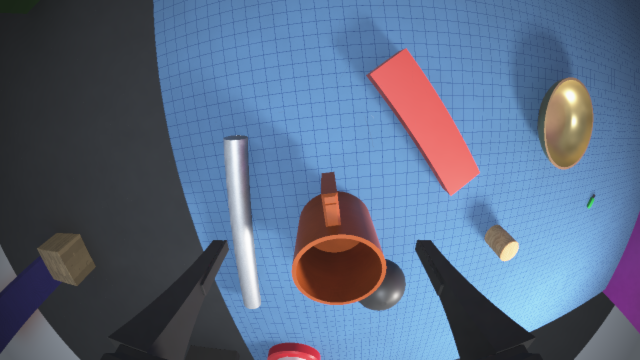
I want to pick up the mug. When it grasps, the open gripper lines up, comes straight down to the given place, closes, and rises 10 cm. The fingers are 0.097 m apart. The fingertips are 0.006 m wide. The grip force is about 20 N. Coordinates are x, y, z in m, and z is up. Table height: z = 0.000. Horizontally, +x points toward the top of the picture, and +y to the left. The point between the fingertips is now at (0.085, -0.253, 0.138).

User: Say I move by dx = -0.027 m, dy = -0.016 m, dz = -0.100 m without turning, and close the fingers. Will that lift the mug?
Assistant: Yes.

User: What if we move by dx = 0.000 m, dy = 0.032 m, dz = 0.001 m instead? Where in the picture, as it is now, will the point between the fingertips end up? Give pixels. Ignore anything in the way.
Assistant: (258, 246)

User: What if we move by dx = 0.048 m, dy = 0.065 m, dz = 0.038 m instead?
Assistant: (134, 185)

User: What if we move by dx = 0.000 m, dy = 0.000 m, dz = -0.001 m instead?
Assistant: (321, 246)

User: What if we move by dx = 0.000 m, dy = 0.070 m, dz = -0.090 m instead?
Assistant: (237, 181)

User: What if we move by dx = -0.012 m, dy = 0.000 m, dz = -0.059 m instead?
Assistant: (321, 213)

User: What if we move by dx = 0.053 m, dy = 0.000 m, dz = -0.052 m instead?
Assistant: (322, 123)

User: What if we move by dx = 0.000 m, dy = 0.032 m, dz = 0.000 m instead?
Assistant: (257, 245)
